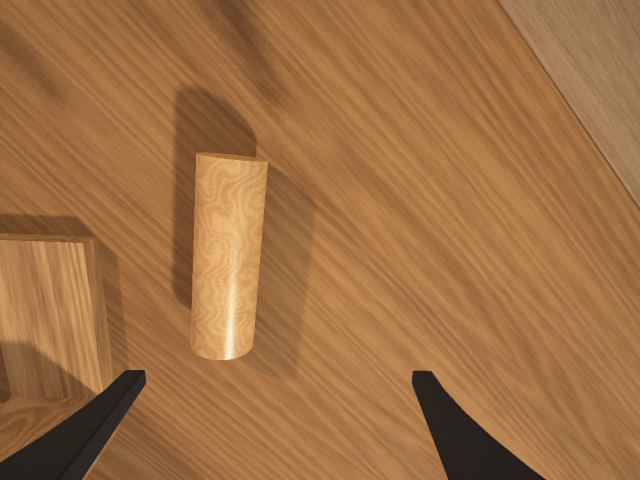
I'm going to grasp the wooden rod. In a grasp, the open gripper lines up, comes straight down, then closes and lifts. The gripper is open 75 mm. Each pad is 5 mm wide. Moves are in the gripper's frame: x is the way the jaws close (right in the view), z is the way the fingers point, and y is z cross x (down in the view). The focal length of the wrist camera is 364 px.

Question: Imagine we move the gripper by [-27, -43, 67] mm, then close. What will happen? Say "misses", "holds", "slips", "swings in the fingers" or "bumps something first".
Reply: holds

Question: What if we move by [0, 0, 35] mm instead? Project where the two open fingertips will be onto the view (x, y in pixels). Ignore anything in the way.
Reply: [187, 317] and [388, 318]

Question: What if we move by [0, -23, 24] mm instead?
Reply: [170, 268] and [398, 270]
